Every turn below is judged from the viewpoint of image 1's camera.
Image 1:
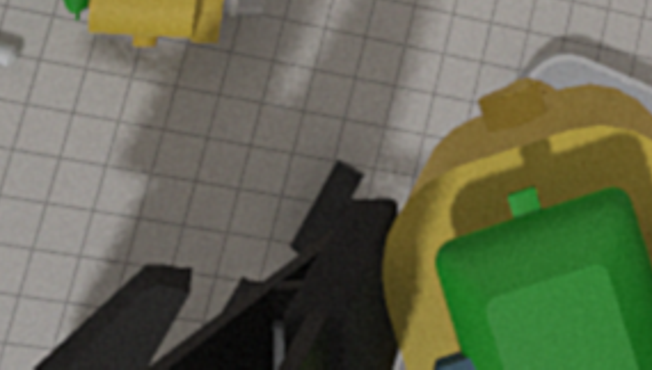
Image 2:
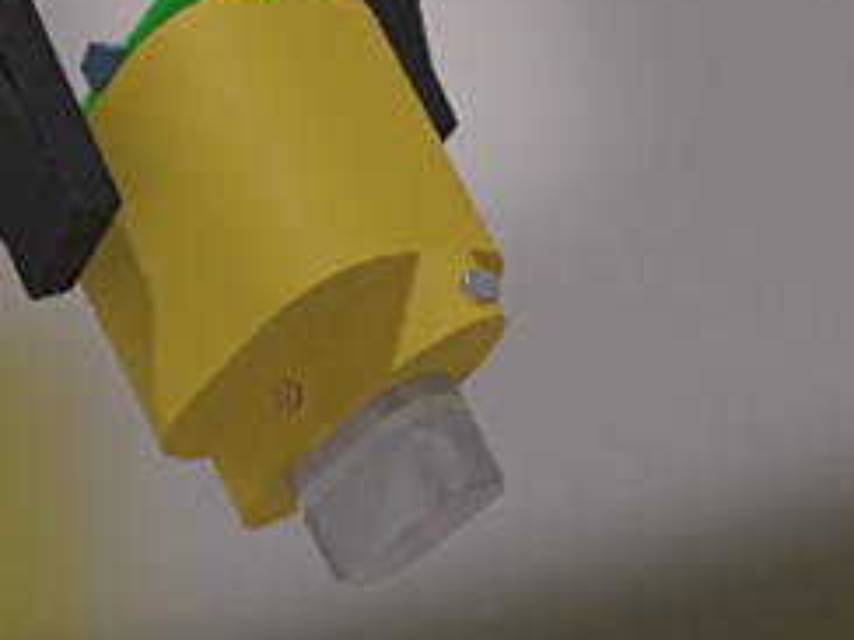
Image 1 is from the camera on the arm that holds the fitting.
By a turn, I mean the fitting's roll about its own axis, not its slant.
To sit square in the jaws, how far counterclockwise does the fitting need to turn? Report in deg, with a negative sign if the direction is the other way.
-17.0
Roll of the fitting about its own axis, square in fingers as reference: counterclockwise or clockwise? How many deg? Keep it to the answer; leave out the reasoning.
Counterclockwise, 17.0°
